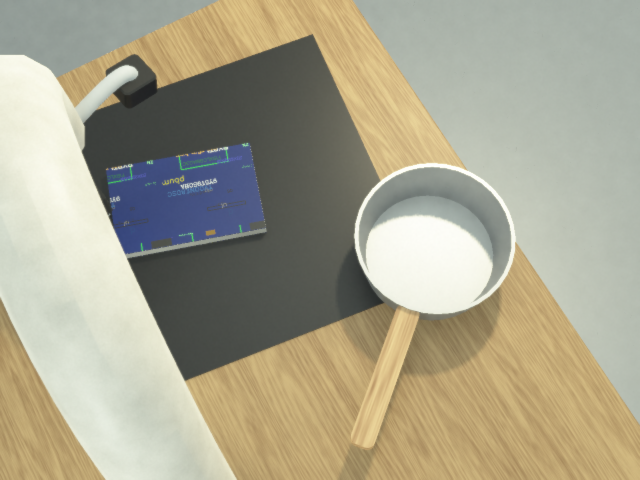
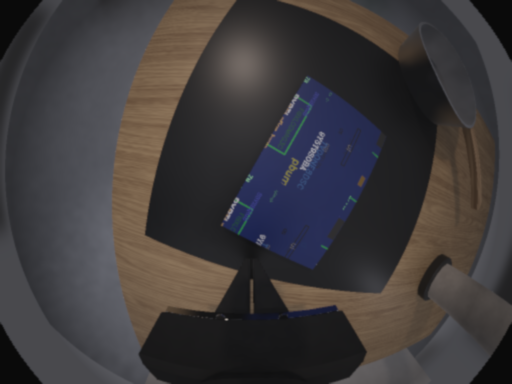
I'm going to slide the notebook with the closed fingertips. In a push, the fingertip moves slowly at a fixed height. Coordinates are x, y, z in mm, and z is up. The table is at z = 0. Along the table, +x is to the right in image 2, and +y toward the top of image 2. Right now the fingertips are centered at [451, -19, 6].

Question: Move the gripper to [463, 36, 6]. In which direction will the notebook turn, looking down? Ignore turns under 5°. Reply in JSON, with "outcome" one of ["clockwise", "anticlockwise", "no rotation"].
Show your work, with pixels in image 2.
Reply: The push goes from [251, 263] to [265, 206].
In image 2, it goes mostly up.
The center of mass is at [313, 175].
The push's line passes left of the center of mass.
Pushing up, left of the center of mass, turns it clockwise.
Answer: {"outcome": "clockwise"}

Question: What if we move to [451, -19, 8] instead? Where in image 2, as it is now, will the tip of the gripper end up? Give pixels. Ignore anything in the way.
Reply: [251, 265]
